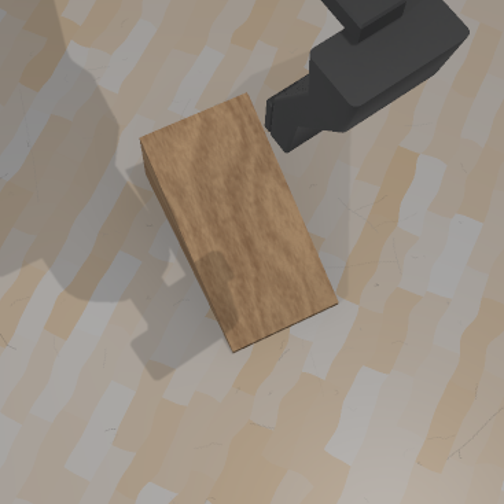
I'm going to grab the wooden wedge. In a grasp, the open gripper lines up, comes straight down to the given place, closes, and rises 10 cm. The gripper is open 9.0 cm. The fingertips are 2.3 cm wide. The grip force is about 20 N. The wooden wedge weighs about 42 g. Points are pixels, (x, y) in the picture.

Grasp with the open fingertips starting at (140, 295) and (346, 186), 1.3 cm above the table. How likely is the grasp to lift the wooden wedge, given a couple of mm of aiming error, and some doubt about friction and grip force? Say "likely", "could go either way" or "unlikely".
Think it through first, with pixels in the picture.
Way in: clear.
The fingers overlap it by 0.9 cm from their tips.
Width at the pads: 4.5 cm
Once gripped, the pads press on it about 5° from head-on.
Weight: about 42 g
Center of mass: (227, 202), 1.6 cm horizontally from the middle of where it's gripped
The pads can hold that.
Answer: likely
